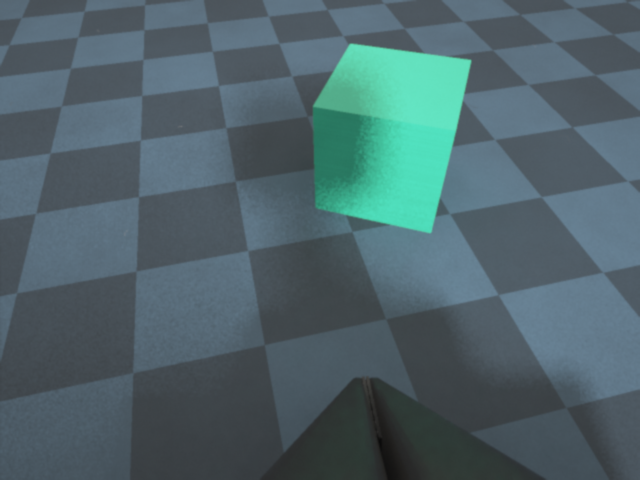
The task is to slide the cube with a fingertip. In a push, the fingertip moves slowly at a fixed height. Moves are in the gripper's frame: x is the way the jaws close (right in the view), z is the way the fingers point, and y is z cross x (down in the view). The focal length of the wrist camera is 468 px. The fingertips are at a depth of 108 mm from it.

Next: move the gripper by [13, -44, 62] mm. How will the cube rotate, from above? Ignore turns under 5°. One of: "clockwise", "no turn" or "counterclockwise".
no turn

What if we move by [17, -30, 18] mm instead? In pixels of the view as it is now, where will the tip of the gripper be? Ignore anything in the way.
[425, 261]

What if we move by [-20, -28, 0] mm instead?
[275, 298]

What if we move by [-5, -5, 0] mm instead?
[344, 391]

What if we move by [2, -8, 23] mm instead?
[363, 334]
